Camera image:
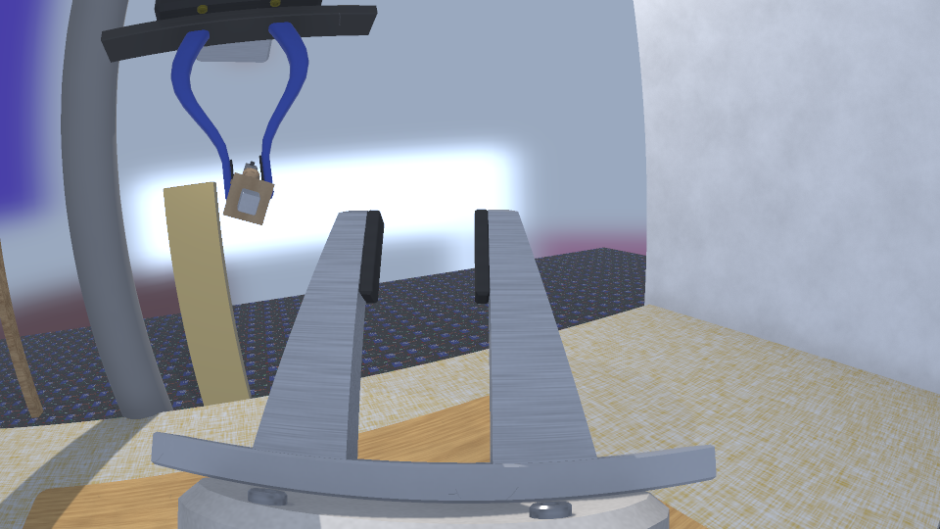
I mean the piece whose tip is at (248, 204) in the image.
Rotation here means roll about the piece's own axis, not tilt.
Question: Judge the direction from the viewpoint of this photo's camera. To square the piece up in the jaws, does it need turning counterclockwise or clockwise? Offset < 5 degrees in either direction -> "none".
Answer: Counterclockwise
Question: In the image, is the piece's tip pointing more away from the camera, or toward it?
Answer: Toward
